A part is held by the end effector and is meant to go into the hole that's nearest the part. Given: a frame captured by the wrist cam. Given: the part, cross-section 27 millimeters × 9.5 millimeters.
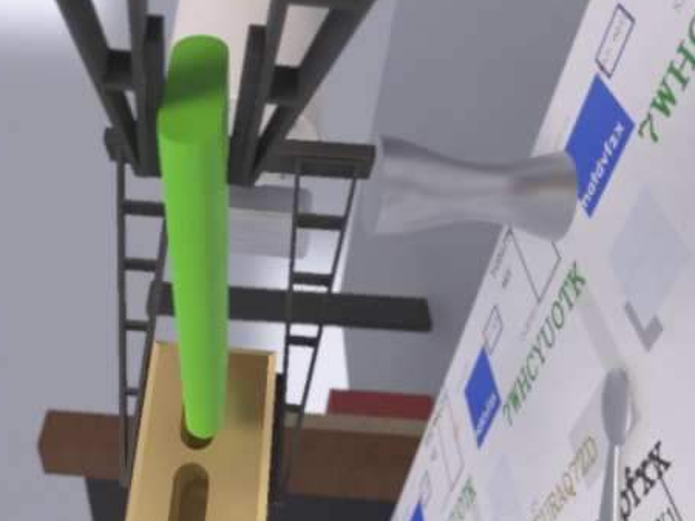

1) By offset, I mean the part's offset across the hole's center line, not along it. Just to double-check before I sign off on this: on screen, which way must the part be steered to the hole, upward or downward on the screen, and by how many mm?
Upward, 0.8 mm

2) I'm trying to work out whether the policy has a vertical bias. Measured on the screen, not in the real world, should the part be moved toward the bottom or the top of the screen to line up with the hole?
Top

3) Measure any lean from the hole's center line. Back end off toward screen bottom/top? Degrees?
Toward screen top, 13°

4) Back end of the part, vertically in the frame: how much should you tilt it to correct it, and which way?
13°, down

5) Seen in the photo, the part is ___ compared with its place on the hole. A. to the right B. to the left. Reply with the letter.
A

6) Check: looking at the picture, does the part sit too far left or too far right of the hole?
Too far right

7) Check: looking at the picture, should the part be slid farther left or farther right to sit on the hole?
Farther left

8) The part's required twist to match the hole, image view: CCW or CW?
CW

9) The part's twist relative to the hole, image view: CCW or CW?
CCW

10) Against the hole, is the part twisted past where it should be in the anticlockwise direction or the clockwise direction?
anticlockwise
